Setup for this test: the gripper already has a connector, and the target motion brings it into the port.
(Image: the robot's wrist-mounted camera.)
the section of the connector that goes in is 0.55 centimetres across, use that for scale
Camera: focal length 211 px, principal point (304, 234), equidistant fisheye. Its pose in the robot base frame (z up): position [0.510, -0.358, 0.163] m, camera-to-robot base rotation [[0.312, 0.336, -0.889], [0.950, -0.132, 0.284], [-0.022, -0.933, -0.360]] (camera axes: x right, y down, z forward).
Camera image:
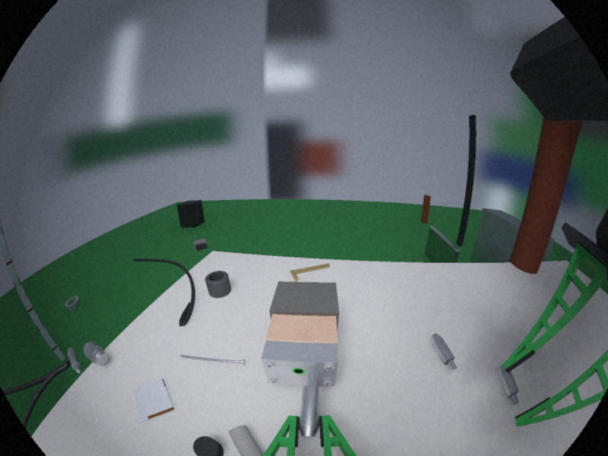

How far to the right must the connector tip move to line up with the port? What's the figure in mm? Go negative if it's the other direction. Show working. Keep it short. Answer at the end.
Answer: Tip at (312, 375), port at (298, 371)
Gap along the axis ≈ 3.1 mm
Pushed straight in, it lands at (312, 371)
Its miss has a component of 13.8 px to the right
Scale that way ≈ 1.46 px/mm
Offset = 13.8 / 1.46 = 9.5 mm
Answer: -9.5

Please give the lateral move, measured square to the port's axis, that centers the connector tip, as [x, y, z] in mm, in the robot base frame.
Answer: [-3.6, -8.8, -0.3]

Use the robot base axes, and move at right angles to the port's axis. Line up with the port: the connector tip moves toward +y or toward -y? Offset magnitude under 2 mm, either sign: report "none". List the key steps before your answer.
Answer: Move to the right ≈ -9.5 mm, along [0.37, 0.93, -0.06]
Move away from the viewer ≈ 0.8 mm, along [-0.02, -0.05, -1.00]
y: -9.5 × 0.93 + 0.8 × -0.05 = -8.9 mm
Answer: -y

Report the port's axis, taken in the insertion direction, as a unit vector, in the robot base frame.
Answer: [-0.93, 0.37, 0.00]

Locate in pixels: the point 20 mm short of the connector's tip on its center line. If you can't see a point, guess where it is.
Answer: (310, 400)

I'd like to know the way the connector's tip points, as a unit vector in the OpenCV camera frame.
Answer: [0.07, -0.38, 0.92]

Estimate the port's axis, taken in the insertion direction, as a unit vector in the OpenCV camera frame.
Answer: [0.07, -0.36, 0.93]

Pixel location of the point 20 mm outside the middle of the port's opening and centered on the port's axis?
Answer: (296, 395)
